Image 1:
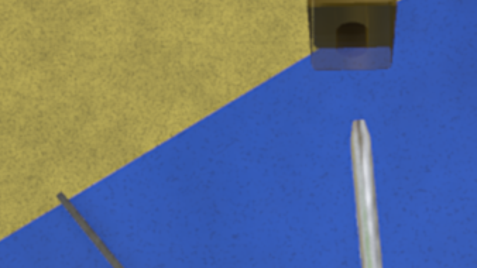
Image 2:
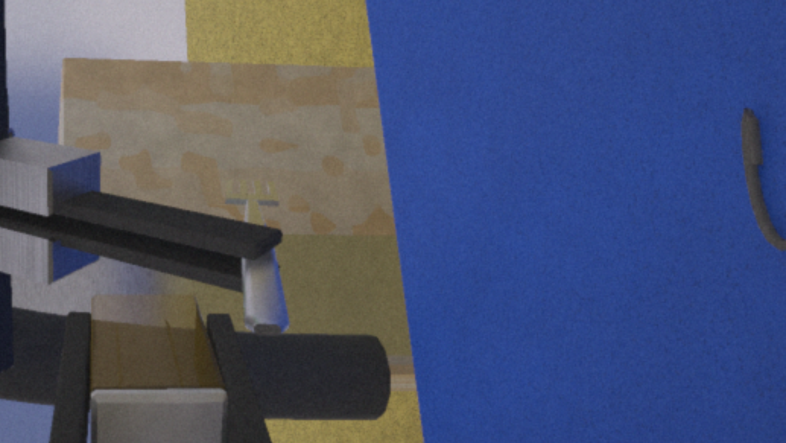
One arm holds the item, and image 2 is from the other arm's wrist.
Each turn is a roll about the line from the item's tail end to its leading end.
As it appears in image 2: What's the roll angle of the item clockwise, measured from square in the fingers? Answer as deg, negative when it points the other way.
-0.5
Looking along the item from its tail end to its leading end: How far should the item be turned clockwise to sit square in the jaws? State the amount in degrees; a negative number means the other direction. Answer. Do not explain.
-0.5
